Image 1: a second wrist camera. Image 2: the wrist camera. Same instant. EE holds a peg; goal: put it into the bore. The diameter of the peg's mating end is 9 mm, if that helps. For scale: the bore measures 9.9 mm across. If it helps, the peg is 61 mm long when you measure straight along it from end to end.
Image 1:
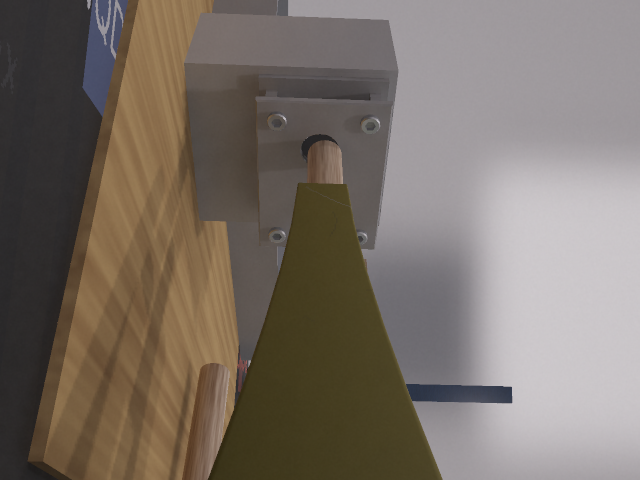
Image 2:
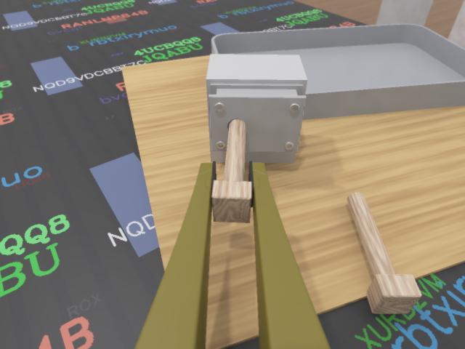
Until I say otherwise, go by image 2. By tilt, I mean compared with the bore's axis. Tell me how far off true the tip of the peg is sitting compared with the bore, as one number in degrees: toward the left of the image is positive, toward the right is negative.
-1.8°
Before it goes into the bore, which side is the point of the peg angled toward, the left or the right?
It's angled toward the right.
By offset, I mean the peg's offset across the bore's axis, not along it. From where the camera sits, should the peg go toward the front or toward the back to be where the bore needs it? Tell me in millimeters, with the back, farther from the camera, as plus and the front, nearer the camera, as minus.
+1 mm
